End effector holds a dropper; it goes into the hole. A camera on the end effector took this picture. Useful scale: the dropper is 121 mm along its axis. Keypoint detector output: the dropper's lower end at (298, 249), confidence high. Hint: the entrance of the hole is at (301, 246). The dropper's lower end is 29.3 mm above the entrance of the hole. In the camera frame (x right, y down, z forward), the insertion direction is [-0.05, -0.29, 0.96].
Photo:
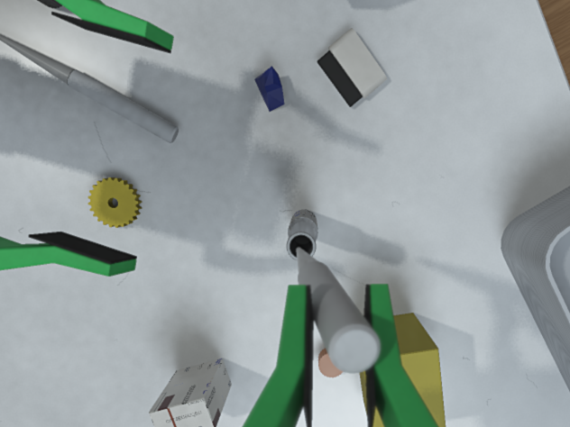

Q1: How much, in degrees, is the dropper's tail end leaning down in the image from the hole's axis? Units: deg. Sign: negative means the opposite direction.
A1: +2
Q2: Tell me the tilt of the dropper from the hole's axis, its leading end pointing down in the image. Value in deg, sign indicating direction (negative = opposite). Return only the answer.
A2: -2
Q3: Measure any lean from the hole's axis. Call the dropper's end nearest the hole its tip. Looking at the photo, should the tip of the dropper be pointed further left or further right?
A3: It should be pointed further right.
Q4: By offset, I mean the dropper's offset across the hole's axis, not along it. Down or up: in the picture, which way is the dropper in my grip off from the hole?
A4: up
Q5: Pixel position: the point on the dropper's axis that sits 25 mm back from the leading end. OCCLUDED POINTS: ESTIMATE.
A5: (305, 261)
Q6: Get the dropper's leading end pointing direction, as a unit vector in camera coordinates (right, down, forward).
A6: [-0.18, -0.32, 0.93]
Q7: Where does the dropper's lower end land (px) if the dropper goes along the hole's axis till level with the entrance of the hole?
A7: (300, 240)
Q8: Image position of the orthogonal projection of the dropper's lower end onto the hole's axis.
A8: (300, 256)
